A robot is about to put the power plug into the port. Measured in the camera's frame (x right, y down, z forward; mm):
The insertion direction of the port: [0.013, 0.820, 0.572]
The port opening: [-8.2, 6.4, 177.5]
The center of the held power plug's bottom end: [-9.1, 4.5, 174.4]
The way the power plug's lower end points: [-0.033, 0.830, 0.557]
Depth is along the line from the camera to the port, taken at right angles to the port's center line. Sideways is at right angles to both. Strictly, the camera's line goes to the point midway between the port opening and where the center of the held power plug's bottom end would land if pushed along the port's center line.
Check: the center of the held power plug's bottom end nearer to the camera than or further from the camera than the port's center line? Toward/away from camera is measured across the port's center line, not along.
Nearer
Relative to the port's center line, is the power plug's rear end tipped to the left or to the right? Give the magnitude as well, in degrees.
Right, 3°
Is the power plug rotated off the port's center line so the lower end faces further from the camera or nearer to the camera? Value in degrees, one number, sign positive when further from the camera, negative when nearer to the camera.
-1
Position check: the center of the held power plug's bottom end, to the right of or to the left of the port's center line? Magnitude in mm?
Left, 0.9 mm
